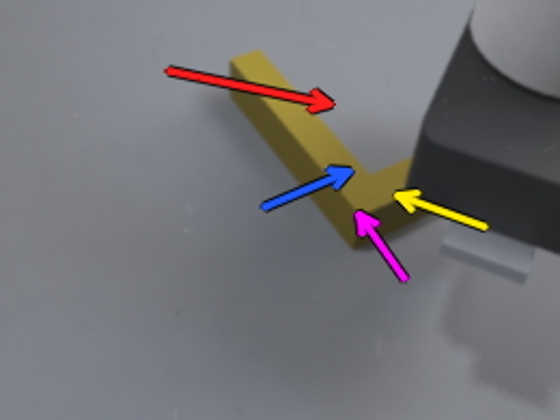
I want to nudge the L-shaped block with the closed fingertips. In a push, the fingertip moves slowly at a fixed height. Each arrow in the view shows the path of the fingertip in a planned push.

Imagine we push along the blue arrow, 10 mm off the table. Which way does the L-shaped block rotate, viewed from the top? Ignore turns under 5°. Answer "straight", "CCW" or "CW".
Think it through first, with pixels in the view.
The push goes from (264, 206) to (348, 171).
In the view, it goes mostly right.
The center of mass is at (322, 153).
The push's line passes below the center of mass.
Pushing right, below the center of mass, turns it counterclockwise.
Answer: CCW
